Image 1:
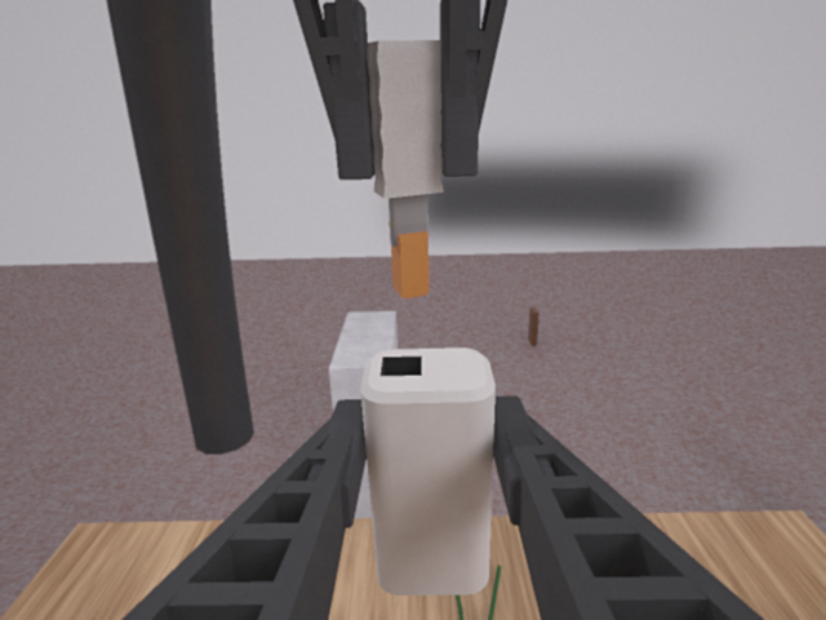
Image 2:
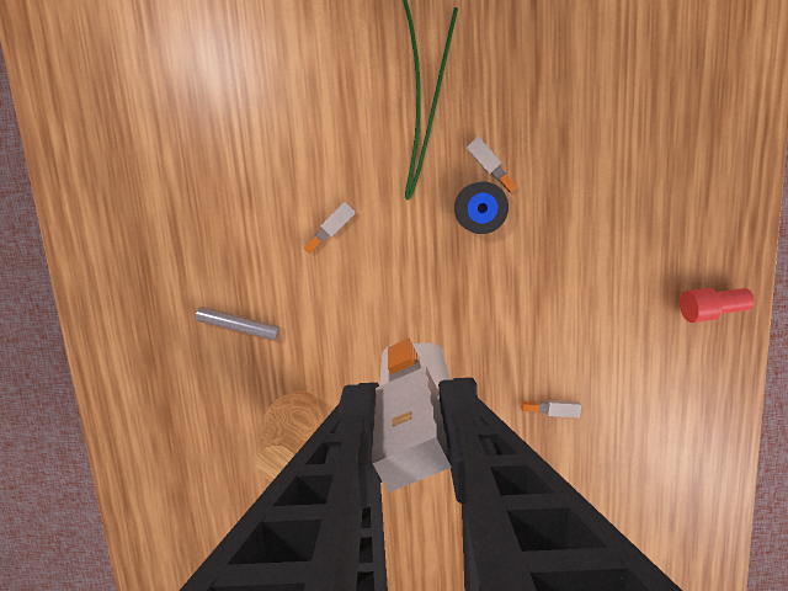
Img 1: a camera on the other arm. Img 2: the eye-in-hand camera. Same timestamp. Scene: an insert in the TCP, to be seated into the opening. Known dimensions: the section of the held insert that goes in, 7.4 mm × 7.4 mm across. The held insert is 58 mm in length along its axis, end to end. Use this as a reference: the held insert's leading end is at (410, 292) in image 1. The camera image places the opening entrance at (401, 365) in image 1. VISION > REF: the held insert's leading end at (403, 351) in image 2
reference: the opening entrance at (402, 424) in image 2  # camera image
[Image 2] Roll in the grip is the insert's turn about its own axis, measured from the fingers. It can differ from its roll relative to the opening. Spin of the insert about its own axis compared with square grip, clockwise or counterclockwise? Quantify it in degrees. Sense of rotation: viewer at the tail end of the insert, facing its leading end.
Counterclockwise, 22 degrees
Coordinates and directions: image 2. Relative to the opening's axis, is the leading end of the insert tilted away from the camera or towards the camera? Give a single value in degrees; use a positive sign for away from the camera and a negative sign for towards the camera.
-2
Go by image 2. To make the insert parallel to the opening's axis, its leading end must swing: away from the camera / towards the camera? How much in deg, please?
Away, 2 degrees
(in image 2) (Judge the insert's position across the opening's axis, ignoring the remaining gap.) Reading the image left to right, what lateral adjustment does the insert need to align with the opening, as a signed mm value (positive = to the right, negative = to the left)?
-1.2 mm
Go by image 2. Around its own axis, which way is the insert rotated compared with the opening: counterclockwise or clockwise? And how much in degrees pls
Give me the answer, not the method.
Counterclockwise, 22 degrees
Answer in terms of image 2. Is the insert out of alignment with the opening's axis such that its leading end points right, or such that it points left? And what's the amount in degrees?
Left, 1 degree
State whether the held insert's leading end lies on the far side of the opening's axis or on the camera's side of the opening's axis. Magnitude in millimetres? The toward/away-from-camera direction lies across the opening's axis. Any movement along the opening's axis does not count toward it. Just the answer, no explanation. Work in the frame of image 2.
Camera's side, 28.3 mm
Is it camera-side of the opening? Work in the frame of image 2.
Yes.
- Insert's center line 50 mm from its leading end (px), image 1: (405, 83)
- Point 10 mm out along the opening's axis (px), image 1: (399, 323)
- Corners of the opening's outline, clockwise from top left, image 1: (383, 357), (420, 356), (420, 375), (380, 376)
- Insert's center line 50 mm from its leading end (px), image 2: (410, 441)
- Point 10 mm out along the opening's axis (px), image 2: (402, 440)
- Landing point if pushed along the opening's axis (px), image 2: (403, 345)
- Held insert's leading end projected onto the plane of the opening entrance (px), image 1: (411, 313)
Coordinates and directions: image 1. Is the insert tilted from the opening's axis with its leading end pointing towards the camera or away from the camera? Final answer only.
Away
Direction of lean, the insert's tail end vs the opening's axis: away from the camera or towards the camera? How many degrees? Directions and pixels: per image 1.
Towards, 2 degrees
